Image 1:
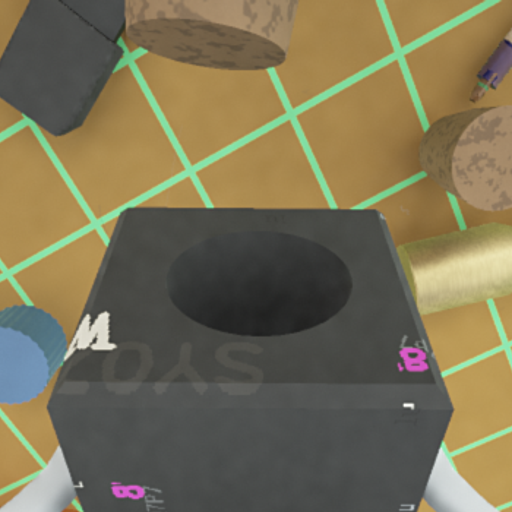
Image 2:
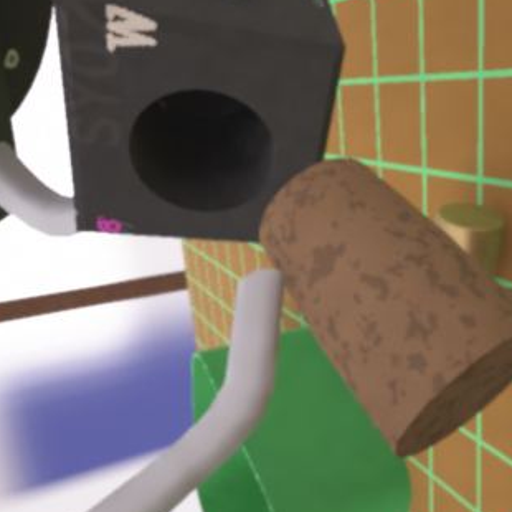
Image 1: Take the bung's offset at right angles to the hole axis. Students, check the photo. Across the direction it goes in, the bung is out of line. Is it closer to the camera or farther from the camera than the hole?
Farther

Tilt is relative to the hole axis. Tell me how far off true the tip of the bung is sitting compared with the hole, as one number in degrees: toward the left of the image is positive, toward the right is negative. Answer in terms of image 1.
7.2°

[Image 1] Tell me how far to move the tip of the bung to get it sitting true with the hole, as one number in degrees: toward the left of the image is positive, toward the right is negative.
-7.2°

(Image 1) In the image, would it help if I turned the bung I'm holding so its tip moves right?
Yes

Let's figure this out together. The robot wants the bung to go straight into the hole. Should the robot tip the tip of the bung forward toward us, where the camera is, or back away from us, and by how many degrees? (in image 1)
Back away from us, 27.7 degrees.

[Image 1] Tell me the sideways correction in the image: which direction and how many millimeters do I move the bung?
Right, 7.1 mm

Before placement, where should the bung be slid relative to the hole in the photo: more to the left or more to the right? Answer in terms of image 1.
It should be slid more to the right.

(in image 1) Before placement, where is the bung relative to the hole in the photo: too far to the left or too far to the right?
It's too far to the left.
